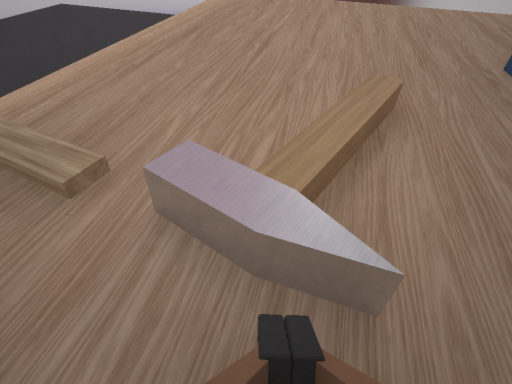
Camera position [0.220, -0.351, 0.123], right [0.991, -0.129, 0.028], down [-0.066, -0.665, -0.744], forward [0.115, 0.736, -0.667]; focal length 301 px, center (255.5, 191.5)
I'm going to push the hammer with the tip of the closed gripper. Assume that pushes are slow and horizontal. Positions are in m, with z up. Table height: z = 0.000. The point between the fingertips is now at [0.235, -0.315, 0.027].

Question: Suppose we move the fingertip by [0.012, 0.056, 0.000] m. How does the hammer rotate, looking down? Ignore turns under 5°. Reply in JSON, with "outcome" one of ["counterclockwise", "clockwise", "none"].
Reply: {"outcome": "counterclockwise"}
